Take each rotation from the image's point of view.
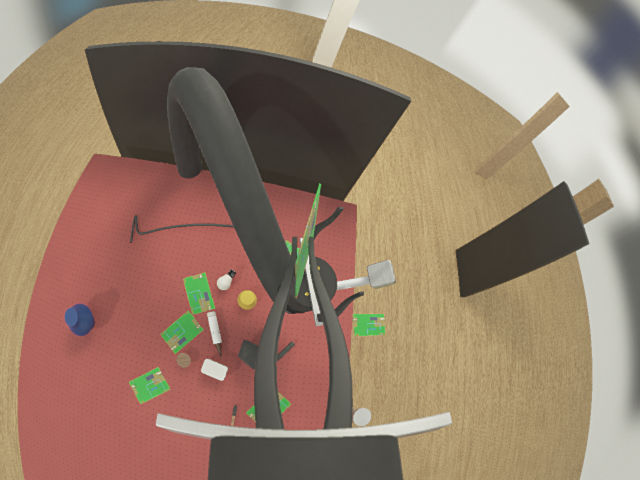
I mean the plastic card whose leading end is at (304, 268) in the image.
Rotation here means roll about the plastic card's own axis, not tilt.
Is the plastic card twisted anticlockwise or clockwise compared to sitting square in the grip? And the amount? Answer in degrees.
15° clockwise
